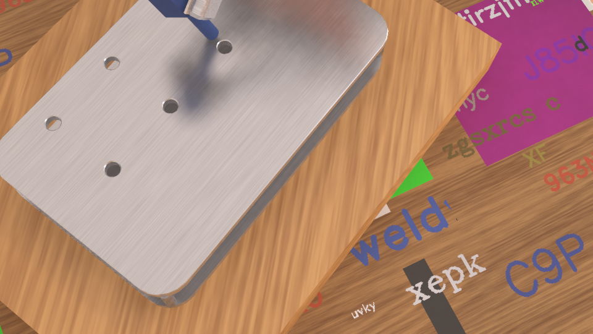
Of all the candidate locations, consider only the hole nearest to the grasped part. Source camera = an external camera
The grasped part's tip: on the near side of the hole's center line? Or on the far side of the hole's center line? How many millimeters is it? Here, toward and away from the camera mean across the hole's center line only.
6 mm to the far side
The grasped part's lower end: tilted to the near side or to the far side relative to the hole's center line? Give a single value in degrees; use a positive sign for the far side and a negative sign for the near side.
3
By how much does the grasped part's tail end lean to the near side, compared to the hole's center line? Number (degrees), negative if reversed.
3
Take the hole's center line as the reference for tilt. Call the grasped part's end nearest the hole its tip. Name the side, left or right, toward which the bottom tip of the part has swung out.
right
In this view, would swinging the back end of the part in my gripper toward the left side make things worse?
Yes
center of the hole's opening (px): (224, 46)
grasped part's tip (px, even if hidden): (212, 34)
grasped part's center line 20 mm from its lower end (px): (196, 16)
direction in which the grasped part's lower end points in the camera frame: [0.27, 0.24, 0.93]
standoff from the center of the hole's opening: 3 mm
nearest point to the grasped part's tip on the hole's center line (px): (224, 43)
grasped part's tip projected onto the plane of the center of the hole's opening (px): (213, 37)
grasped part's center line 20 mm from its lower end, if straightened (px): (208, 11)
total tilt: 17°
